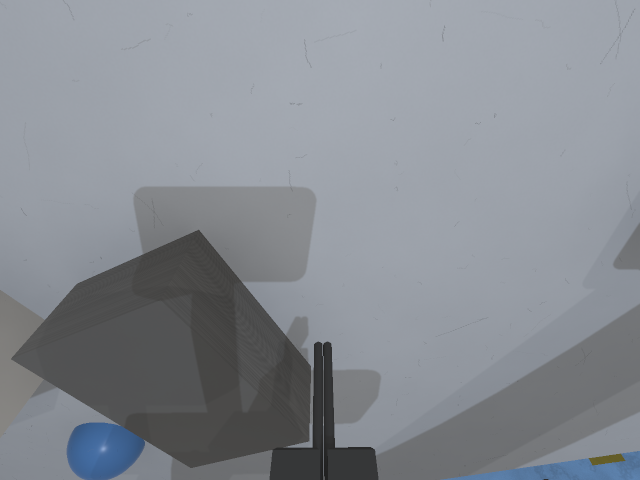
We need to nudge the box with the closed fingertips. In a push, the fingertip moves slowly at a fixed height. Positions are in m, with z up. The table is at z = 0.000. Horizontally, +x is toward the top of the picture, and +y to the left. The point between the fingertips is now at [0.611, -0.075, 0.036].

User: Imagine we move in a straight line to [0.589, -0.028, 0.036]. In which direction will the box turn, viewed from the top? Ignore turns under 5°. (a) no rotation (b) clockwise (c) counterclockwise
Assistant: a

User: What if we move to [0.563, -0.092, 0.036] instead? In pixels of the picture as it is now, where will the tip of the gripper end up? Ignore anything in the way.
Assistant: [358, 414]

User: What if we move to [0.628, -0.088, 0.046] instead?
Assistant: [361, 345]

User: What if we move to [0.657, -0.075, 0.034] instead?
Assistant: [325, 257]
